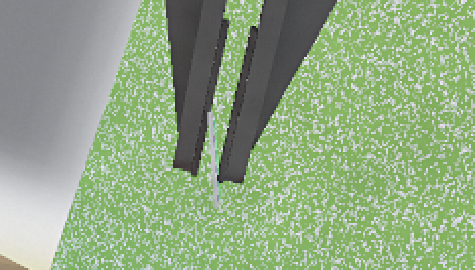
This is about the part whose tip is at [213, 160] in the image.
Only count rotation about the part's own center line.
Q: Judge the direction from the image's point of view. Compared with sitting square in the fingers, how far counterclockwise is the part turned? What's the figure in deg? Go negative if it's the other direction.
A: 16
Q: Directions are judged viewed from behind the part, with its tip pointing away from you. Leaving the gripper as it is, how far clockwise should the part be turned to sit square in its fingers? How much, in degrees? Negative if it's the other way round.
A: -16
